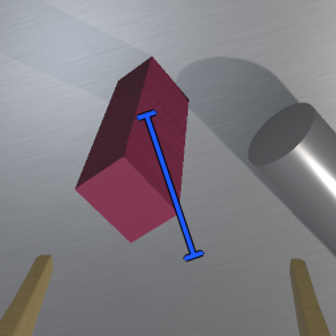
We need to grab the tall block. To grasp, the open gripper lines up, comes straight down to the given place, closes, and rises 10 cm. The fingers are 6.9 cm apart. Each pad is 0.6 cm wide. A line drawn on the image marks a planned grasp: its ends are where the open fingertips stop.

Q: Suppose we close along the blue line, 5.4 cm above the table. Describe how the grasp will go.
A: A finger hits the tall block on the way in.
